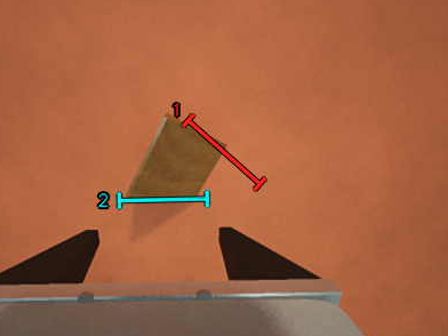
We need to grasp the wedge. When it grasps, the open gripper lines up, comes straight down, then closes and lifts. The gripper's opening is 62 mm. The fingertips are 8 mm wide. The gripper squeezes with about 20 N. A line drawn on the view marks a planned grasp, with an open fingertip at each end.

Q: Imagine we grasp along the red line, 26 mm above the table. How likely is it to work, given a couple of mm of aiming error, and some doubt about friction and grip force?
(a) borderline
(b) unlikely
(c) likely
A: b
